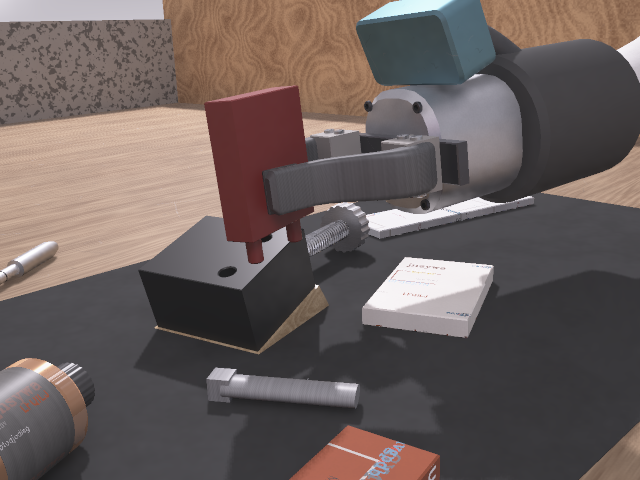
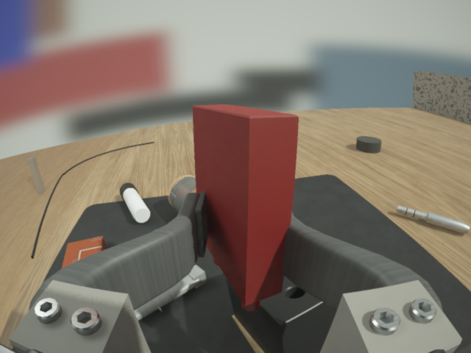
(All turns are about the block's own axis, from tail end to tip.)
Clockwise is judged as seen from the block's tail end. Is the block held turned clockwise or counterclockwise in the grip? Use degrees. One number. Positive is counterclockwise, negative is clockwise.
+25

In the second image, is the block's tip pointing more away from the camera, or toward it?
Away

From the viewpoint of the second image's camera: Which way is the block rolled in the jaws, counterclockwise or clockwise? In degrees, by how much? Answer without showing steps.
25° counterclockwise

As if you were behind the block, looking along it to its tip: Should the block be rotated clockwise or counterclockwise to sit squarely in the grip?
Clockwise
